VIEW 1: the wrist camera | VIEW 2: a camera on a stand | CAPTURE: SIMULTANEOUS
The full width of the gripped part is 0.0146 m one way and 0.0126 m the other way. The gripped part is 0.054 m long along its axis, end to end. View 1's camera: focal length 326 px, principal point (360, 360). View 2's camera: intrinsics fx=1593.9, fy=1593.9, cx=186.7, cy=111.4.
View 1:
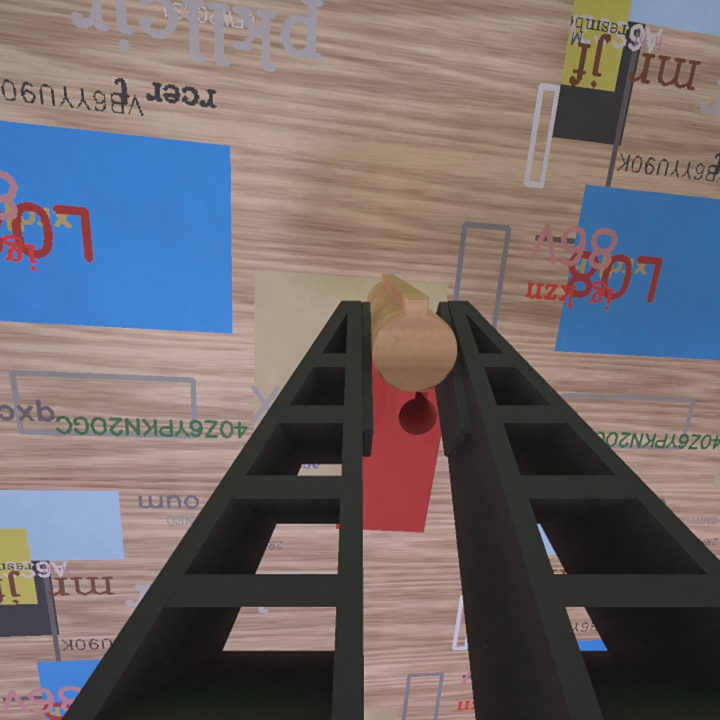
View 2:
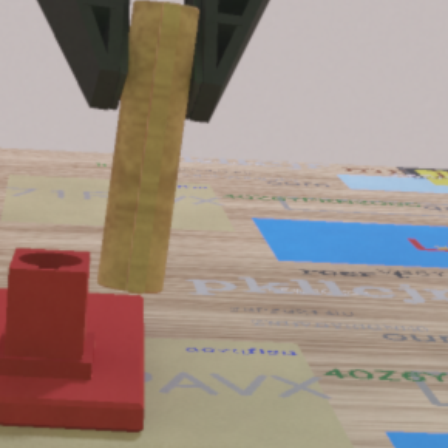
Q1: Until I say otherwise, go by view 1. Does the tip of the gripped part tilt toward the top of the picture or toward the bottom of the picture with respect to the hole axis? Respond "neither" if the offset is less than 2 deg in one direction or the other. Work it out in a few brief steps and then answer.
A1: Tip at (386, 301)
50 mm back along its center line: (411, 346)
If it were straight, that would be at (440, 311)
The difference has a component of 34.9 px toward the bottom of the picture
At about 6.35 px/mm, that's 34.9 / 6.35 = 5.5 mm
Its rear end leans asin(5.5 / 50) = 6° that way, so its tip points toward the top of the picture
Answer: Up
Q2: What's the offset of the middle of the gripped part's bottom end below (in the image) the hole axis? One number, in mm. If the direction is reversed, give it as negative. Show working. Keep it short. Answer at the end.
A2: Tip at (386, 301), hole at (418, 416)
Gap along the axis ≈ 3.7 mm
Pushed straight in, it lands at (384, 301)
Its miss has a component of 115.5 px toward the top of the picture
Scale that way ≈ 2.96 px/mm
Offset = 115.5 / 2.96 = 39.0 mm
Answer: -39.0
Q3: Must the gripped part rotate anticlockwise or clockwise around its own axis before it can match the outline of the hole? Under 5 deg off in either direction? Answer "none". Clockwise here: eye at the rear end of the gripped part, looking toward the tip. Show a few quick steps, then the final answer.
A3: Across its tip, its midline runs from (366, 301) to (407, 301)
Matched to the hole, that would run from (366, 299) to (406, 304)
So it's rolled about 7° anticlockwise
Answer: Clockwise
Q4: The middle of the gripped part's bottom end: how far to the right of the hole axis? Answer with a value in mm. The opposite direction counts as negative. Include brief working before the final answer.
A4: Tip at (386, 301), hole at (418, 416)
Gap along the axis ≈ 3.7 mm
Pushed straight in, it lands at (384, 301)
Its miss has a component of 36.3 px to the left
Scale that way ≈ 2.99 px/mm
Offset = 36.3 / 2.99 = 12.1 mm
Answer: -12.1
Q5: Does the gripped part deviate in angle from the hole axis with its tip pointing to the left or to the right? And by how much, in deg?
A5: Right, 5 deg
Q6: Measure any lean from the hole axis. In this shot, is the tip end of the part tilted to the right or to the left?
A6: It's tilted to the right.
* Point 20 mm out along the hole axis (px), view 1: (436, 442)
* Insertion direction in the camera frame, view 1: [-0.09, -0.20, 0.98]
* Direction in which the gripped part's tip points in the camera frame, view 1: [0.00, -0.31, 0.95]
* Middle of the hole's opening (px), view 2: (50, 259)
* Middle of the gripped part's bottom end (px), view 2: (129, 287)
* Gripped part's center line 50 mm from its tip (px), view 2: (163, 24)
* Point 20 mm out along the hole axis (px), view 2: (55, 166)
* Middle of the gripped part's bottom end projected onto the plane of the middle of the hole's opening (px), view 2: (128, 307)
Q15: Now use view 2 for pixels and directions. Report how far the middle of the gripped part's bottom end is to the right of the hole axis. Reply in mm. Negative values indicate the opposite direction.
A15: 16.0
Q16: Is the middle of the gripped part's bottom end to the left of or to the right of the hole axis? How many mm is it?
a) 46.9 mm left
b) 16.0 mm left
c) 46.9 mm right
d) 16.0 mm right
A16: d
